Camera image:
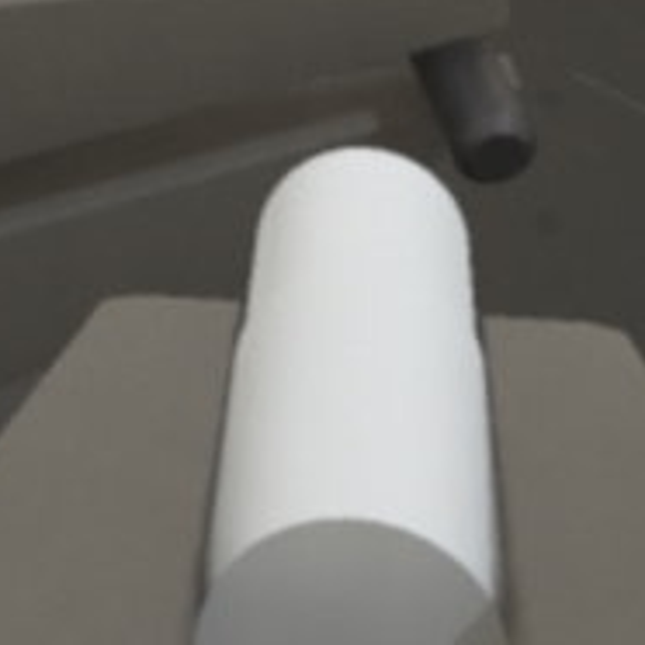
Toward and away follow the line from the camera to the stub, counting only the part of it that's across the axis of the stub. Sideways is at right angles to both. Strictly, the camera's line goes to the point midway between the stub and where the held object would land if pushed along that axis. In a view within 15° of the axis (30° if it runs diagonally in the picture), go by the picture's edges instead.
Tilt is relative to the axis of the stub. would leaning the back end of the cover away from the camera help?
yes
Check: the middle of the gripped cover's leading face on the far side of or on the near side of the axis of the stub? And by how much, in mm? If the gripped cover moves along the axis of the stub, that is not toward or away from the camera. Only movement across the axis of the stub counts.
8 mm to the near side
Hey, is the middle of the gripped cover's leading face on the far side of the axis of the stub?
No
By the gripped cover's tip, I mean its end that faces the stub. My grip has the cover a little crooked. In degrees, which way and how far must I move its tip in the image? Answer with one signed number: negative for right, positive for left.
9°
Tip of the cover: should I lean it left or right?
Left.
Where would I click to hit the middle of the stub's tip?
(499,157)
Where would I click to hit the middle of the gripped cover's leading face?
(362,244)
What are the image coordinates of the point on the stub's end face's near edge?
(490,135)
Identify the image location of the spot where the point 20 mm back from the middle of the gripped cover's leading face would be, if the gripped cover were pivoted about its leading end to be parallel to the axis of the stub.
(457,524)
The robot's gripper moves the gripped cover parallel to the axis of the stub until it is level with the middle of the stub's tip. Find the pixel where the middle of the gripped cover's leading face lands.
(320,121)
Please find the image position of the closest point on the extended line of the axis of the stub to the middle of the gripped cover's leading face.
(555,280)
